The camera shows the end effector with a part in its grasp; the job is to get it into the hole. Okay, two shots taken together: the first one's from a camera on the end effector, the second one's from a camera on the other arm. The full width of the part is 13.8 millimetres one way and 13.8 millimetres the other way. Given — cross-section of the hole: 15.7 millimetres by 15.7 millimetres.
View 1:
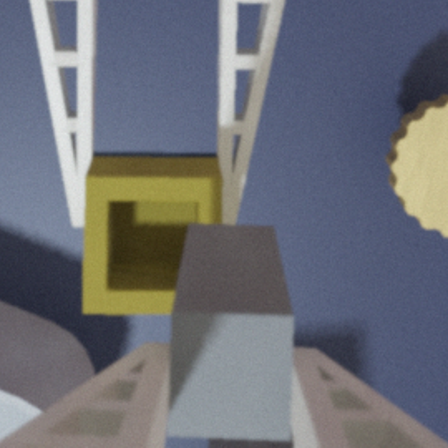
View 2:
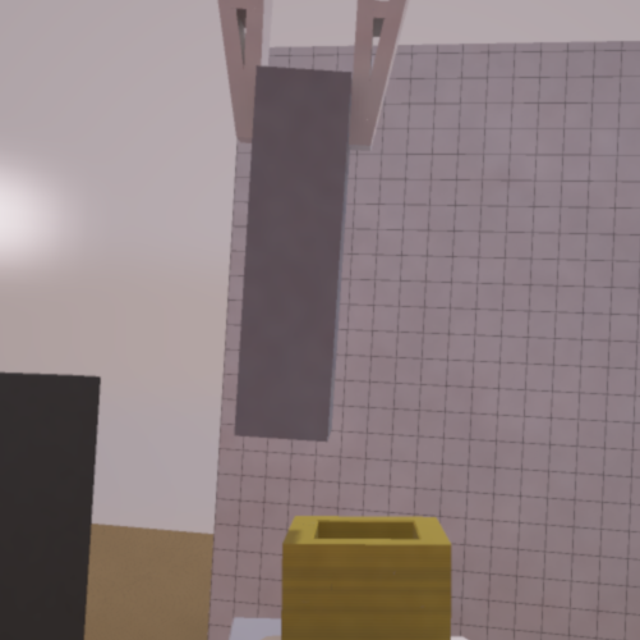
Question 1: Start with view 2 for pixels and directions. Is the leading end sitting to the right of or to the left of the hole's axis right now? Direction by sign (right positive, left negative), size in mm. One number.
-12.7
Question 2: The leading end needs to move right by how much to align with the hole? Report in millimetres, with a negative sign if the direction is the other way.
12.7
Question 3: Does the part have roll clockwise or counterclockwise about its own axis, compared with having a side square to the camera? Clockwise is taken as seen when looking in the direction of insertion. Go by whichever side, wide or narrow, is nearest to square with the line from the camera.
Clockwise
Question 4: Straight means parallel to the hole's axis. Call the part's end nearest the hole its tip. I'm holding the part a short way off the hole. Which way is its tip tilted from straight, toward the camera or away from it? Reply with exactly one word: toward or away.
away
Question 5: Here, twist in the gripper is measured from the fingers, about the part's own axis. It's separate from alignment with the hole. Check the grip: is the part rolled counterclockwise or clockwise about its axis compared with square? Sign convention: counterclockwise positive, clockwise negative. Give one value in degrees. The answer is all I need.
0
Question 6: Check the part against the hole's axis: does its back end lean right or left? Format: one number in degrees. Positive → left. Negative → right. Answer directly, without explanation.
-3
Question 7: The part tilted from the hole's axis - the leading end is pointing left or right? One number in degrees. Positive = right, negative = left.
-3
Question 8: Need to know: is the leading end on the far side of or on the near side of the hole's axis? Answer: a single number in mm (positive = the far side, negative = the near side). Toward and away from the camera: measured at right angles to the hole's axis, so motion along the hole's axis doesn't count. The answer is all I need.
-0.5
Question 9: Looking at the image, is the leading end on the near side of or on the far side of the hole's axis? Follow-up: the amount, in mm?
Near side, 0.5 mm
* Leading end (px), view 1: (230, 267)
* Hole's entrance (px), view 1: (152, 246)
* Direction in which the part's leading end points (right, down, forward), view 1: [0.02, 0.04, 1.00]
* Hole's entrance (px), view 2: (366, 529)
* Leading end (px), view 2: (285, 432)
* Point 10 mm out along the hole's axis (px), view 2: (366, 464)
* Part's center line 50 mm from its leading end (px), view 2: (306, 105)
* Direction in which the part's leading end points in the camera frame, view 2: [-0.07, 1.00, 0.05]
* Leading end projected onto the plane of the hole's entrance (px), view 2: (284, 529)
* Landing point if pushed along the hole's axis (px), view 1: (225, 241)
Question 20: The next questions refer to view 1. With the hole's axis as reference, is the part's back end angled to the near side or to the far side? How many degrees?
Near side, 5°
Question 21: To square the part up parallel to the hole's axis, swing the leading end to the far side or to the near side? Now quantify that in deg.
Near side, 5°
